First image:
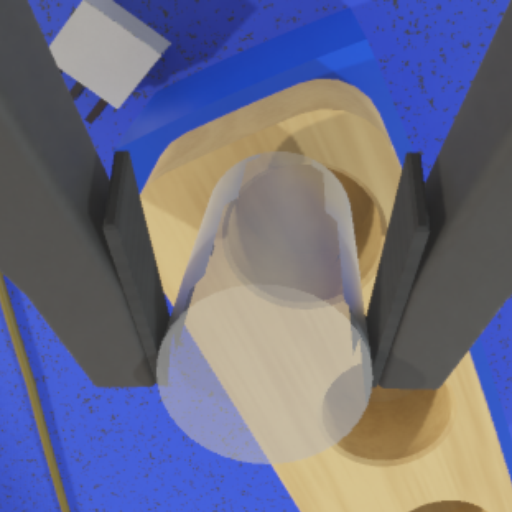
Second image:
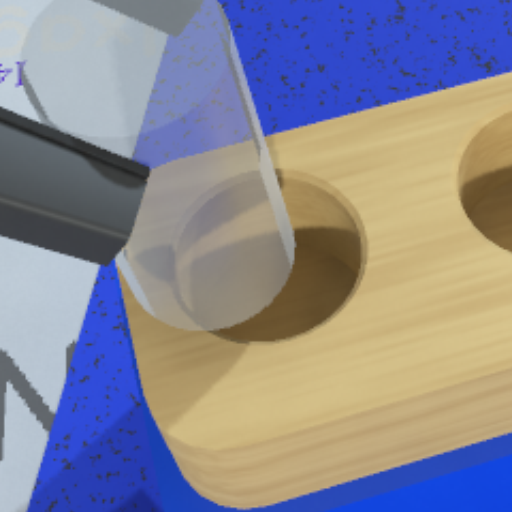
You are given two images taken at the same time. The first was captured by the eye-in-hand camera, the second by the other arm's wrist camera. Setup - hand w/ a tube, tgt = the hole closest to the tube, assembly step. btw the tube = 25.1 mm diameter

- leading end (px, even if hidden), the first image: (279, 217)
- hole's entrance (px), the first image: (304, 238)
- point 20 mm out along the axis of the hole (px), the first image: (305, 289)
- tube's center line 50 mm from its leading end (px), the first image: (264, 371)
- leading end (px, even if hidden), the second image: (212, 257)
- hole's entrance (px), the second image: (267, 253)
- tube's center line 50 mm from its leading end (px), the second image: (129, 59)
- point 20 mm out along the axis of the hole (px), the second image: (248, 185)
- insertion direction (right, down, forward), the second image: [0.00, 0.52, 0.86]
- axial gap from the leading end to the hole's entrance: 5.6 mm
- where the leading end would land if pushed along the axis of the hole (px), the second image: (218, 275)
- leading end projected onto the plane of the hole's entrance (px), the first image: (280, 205)
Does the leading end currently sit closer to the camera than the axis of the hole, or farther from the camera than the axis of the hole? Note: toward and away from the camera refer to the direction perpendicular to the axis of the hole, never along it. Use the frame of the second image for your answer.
closer
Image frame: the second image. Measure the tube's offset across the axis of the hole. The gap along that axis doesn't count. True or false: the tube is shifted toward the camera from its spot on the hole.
True
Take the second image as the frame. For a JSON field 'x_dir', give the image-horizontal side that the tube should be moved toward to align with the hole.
right
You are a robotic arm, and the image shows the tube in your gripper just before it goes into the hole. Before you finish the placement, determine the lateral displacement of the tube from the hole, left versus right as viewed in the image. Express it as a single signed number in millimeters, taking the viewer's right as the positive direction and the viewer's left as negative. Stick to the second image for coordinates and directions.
-8.1 mm
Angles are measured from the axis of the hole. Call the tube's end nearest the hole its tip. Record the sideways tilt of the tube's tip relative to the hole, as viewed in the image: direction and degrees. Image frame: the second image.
Right, 2°
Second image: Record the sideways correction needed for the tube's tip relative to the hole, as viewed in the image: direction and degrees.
Left, 2°
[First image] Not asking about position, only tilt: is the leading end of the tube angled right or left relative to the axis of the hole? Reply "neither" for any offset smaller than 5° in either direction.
neither
